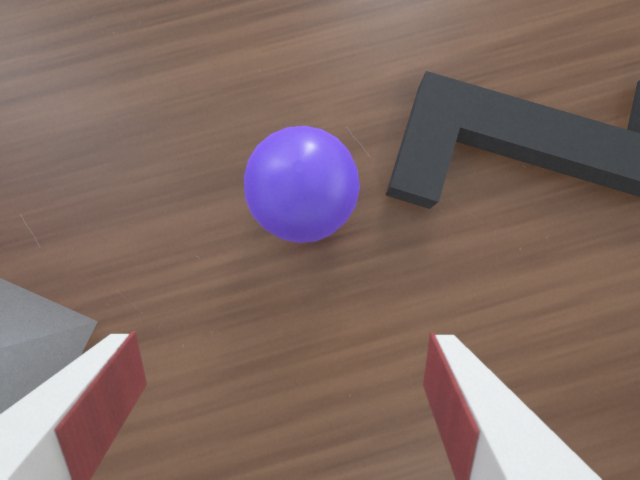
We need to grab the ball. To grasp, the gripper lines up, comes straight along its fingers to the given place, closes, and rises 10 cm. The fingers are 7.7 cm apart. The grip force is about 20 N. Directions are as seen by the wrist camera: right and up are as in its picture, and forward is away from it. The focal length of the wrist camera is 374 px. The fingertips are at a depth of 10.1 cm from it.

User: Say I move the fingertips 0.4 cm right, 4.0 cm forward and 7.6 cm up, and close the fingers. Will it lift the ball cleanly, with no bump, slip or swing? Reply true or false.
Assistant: false

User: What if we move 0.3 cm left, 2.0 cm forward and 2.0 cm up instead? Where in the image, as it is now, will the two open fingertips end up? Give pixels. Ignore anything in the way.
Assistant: (161, 276) and (397, 277)
